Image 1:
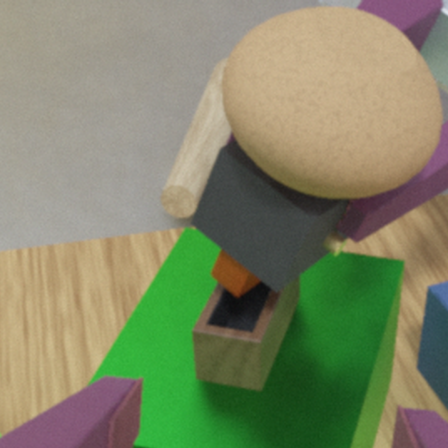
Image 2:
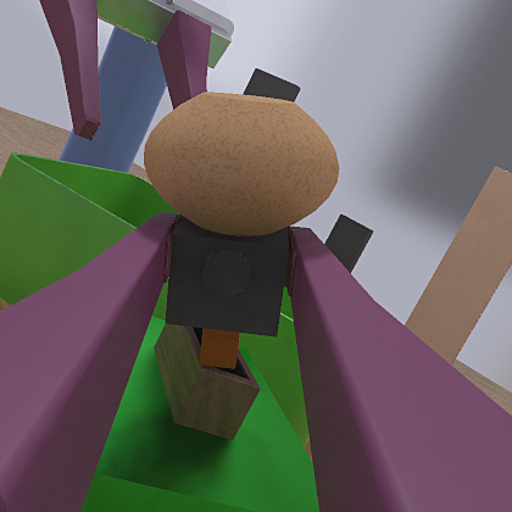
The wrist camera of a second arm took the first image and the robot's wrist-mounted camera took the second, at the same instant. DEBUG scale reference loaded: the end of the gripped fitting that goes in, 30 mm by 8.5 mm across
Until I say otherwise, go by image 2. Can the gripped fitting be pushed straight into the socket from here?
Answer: No. Swing the gripped fitting's tail end 20° right and 10° away from the camera, pivoting on its tip. Turn it 19° counterclockwise, as seen from its tail end. Move the gripped fitting 2 mm left and 5 mm away from the camera. Then slide it straight in.

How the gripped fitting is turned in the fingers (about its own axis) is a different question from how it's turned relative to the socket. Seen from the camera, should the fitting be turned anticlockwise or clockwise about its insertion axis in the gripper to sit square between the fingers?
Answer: Anticlockwise
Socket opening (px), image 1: (249, 287)
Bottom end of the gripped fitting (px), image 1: (257, 263)
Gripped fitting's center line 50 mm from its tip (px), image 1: (341, 88)
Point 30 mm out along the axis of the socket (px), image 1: (246, 176)
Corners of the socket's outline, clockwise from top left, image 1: (246, 248), (286, 254), (251, 331), (207, 323)
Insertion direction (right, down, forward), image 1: [0.00, 0.73, 0.69]
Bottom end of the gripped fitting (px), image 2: (222, 339)
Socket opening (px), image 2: (214, 341)
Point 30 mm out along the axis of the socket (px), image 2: (265, 243)
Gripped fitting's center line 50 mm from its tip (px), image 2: (243, 146)
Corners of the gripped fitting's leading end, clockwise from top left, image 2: (212, 314), (241, 318), (234, 368), (200, 364)
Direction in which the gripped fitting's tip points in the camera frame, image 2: [-0.11, 0.96, 0.26]
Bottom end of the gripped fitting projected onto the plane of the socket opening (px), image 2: (216, 350)
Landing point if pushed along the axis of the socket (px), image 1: (258, 275)

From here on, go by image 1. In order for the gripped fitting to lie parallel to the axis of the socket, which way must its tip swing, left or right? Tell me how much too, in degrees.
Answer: Right, 21°
